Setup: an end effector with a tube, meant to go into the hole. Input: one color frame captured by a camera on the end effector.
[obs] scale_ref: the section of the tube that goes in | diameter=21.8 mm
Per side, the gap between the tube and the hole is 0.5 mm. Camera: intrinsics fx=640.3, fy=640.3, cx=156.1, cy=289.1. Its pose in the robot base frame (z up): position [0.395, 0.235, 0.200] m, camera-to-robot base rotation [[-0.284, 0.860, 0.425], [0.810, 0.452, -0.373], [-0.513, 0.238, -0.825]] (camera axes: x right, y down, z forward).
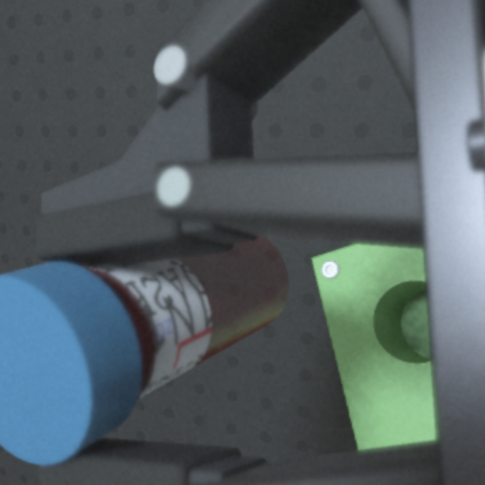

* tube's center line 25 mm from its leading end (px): (175, 306)
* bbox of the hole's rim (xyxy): [373, 280, 459, 363]

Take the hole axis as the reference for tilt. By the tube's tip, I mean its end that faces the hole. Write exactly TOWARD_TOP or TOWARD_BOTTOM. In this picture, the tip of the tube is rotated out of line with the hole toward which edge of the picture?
TOWARD_TOP
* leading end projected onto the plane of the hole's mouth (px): (353, 295)
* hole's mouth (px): (414, 321)

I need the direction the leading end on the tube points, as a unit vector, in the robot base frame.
[-0.02, 0.09, -1.00]
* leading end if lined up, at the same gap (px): (320, 315)

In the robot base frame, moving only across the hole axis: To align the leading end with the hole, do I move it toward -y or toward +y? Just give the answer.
+y
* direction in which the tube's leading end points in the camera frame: [0.59, -0.21, 0.78]
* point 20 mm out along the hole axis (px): (392, 320)

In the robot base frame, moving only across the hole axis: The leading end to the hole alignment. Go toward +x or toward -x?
-x

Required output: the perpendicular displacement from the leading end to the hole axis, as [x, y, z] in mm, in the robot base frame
[-2.2, 18.1, 3.6]
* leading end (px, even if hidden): (242, 278)

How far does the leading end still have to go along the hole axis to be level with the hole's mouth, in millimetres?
Can't tell exactly from nearly end-on: about 56 to 76 mm. A look from the side would settle it.

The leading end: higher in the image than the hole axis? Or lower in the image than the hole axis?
higher

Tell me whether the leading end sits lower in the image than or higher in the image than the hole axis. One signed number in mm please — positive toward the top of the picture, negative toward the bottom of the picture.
5.4
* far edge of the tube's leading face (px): (202, 274)

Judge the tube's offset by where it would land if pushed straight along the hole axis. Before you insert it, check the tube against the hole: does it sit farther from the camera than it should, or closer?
Farther

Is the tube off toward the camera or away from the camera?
away from the camera
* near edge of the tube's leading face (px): (285, 282)
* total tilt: 16 degrees
